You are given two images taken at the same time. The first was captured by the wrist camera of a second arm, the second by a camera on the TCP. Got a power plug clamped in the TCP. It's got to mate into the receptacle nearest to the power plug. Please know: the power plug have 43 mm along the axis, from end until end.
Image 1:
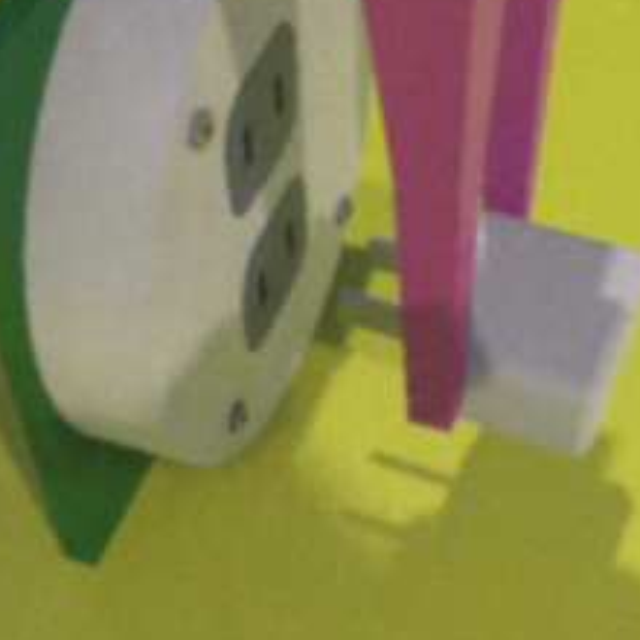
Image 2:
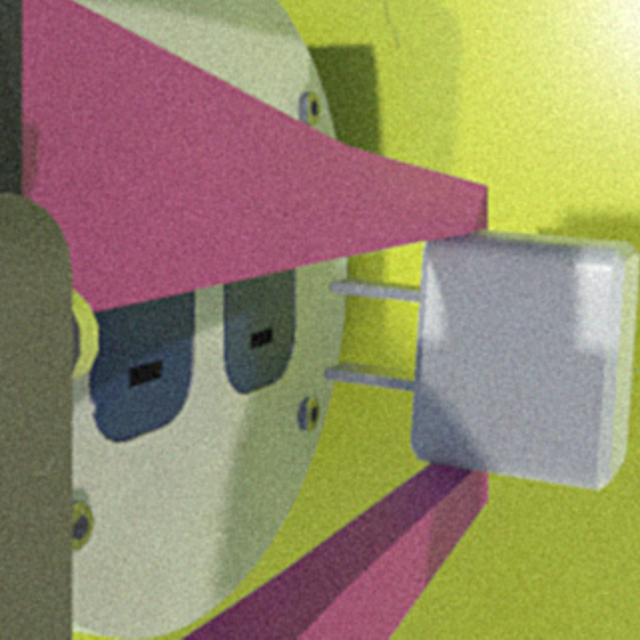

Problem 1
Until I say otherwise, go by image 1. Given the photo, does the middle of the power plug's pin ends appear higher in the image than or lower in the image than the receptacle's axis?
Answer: Higher

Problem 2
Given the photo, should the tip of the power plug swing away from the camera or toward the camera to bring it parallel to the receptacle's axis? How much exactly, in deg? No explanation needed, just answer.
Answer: Toward, 3°

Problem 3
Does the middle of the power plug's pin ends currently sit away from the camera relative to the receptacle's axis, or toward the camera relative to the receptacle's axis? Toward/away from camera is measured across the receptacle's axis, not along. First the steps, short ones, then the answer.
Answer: Image 1: tip at (353, 276), receptacle at (276, 263)
Image 2: tip at (335, 327), receptacle at (261, 297)
Let g be the gap along the axis, d the offset away from image 1's camera, and s the offset downward in image 1
s ≈ -0.7 mm
In image 1 it looks 12.4 mm out along the axis: 0.95 g + 0.3 d = 12.4
In image 2 it looks 3.9 mm across the axis (down is positive): -0.76 d + 0.65 s = 3.9
Solving: g = 14.9 mm, d = -5.7 mm
Final answer: Toward
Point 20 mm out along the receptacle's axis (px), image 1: (391, 290)
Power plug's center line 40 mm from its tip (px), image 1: (599, 348)
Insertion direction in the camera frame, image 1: [-0.93, -0.23, 0.28]
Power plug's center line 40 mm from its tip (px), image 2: (601, 360)
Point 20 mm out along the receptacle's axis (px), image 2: (380, 302)
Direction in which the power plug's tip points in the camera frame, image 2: [-0.95, -0.07, 0.30]
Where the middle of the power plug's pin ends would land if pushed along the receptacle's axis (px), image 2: (246, 322)
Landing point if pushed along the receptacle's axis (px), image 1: (267, 256)
